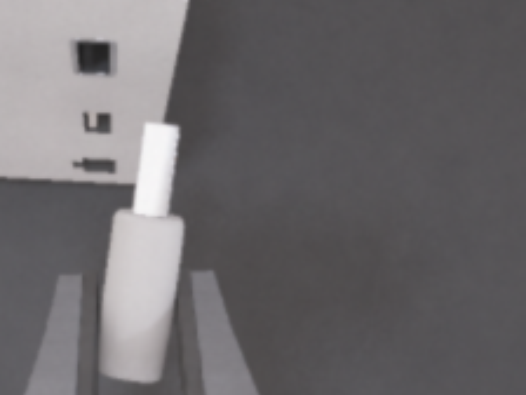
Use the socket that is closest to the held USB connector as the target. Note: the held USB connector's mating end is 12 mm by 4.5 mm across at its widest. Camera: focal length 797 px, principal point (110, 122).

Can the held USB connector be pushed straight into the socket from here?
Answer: No. Tilt the held USB connector's rear end 5° right and 14° toward the camera, pivoting on its tip. Twist it 2° clockwise, as seen from its rear end. Shift the held USB connector 9.9 mm left and 2.1 mm away from the camera. Then push it straight in.
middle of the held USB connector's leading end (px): (162, 126)
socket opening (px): (94, 58)
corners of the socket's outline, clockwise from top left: (75, 40), (110, 42), (110, 75), (78, 73)
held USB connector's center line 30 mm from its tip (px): (132, 348)
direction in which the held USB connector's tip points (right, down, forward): [0.14, -0.99, 0.06]
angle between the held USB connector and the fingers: 57°
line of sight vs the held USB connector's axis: 87°
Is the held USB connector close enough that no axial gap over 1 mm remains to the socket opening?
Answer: no
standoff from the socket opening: 10.3 mm
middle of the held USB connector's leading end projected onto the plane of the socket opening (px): (164, 56)
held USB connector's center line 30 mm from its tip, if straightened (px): (153, 356)
